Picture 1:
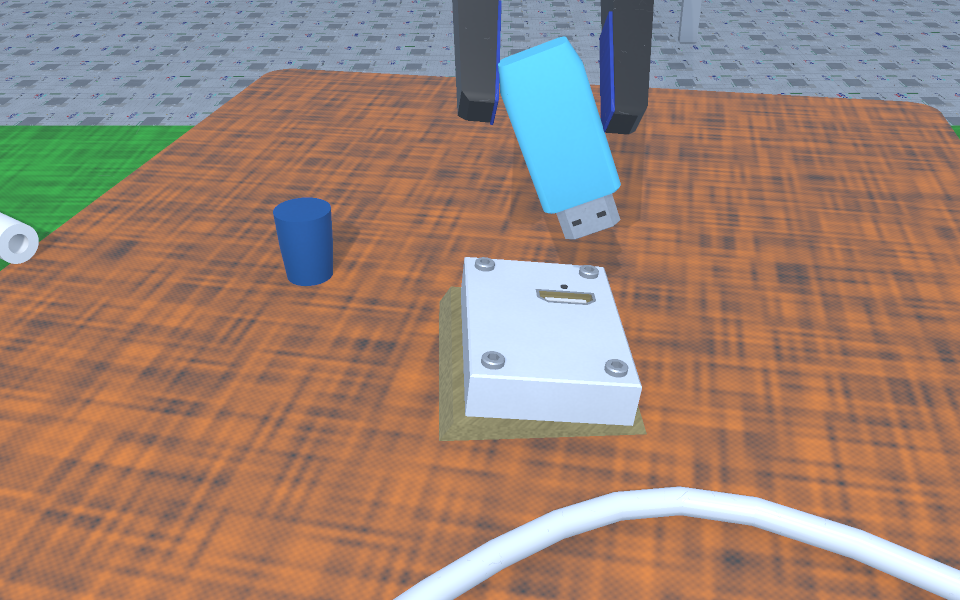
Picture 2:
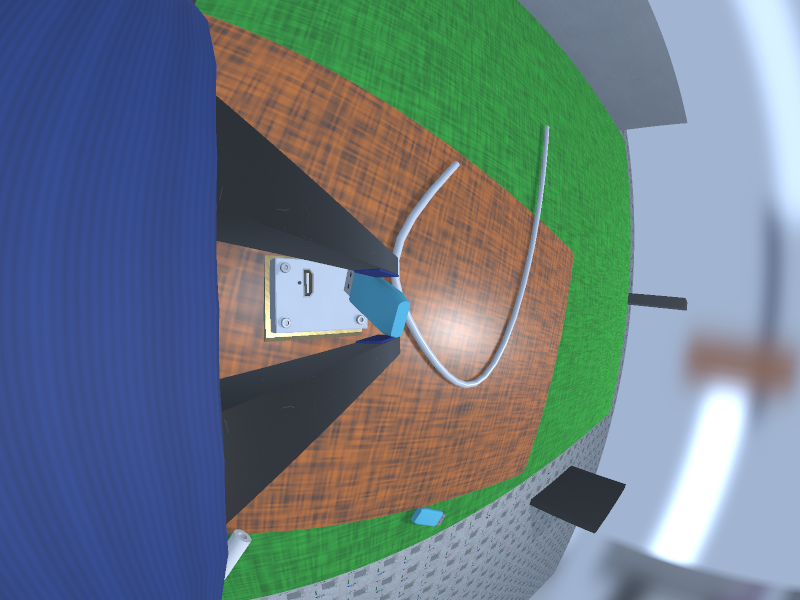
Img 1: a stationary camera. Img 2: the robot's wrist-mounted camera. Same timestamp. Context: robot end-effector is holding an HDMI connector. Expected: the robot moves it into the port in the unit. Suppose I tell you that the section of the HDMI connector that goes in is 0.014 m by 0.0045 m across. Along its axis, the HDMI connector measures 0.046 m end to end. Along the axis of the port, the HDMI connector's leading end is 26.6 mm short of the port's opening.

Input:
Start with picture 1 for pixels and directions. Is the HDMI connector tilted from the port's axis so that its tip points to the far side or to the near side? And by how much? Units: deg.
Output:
far side, 5 deg

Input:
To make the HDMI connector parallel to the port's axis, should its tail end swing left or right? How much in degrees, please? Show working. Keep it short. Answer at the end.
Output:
Tip at [592, 229]
30 mm back along its center line: [554, 118]
If it were straight, that would be at [615, 110]
The difference has a component of 57.6 px left
At about 4.43 px/mm, that's 57.6 / 4.43 = 13.0 mm
Its tail end leans asin(13.0 / 30) = 26° that way, so its tip points right
So: right, 26 deg

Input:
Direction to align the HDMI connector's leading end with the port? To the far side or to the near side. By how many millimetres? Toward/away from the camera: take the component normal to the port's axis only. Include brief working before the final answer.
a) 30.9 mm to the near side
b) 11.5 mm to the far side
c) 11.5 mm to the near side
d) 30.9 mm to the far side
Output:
Picture 1: tip at [592, 229], port at [566, 297]
Picture 2: tip at [349, 277], port at [308, 283]
Let g be the gap along the axis, d the offset away from picture 1's camera, and s the offset to the right in picture 1
s ≈ 3.5 mm
In picture 1 it looks 17.4 mm out along the axis: 0.87 g + 0.5 d = 17.4
In picture 2 it looks 21.0 mm out along the axis: 0.37 g - 0.85 d + 0.38 s = 21.0
Solving: g = 26.6 mm, d = -11.5 mm
So: b
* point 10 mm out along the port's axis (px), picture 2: [315, 281]
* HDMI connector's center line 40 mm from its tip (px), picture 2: [392, 313]
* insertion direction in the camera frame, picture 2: [-0.61, 0.03, 0.79]
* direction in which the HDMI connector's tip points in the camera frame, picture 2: [-0.55, -0.42, 0.73]
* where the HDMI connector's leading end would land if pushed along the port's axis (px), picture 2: [327, 281]
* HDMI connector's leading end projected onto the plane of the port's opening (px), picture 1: [575, 321]

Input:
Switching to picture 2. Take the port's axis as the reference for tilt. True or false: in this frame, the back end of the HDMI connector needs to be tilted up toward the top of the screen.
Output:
True

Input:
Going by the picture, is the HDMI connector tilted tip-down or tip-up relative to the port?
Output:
tip-up
